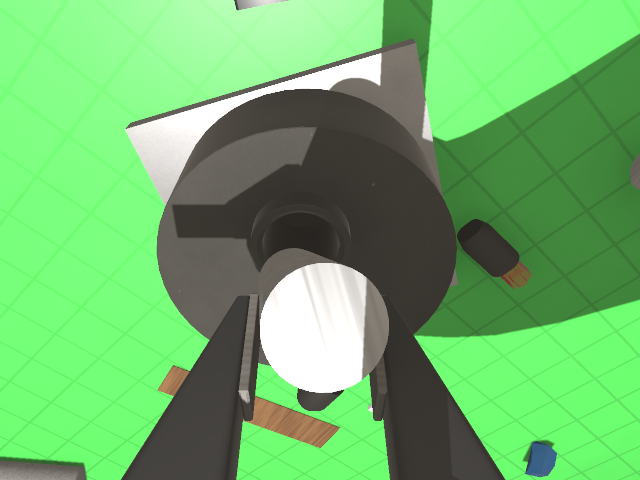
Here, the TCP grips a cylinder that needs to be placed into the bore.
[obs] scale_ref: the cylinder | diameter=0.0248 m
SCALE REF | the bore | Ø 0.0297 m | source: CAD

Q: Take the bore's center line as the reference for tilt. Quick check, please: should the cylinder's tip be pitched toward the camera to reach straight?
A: Yes
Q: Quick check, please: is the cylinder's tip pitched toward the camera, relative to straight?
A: No
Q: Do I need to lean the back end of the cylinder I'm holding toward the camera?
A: No.
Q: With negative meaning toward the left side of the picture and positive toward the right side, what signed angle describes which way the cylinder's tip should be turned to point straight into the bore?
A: +5°
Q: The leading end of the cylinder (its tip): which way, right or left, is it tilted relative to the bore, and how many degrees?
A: Left, 5°
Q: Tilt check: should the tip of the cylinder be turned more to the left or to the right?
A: right
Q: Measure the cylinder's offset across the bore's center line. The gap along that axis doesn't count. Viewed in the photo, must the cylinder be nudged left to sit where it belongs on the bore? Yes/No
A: No
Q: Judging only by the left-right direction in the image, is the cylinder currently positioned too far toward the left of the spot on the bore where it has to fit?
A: Yes
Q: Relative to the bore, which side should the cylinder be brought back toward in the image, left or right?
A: Right
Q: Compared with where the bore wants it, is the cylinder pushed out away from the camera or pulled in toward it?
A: Pushed out
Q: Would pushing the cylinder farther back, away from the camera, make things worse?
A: Yes
